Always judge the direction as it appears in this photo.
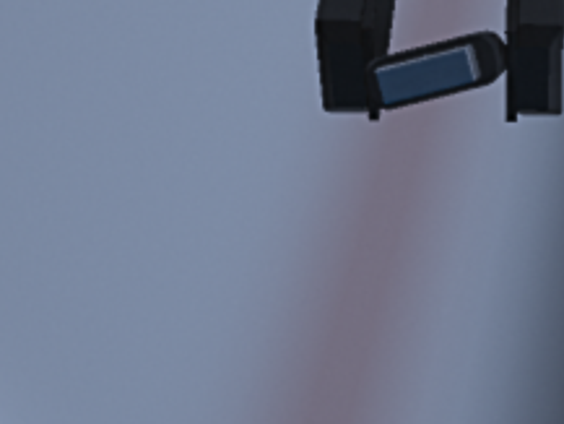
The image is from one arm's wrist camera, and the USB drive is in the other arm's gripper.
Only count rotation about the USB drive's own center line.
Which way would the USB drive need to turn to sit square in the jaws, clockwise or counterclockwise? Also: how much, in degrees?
clockwise, 15°
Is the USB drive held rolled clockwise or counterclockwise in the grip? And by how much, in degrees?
counterclockwise, 15°
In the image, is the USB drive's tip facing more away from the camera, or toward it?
toward
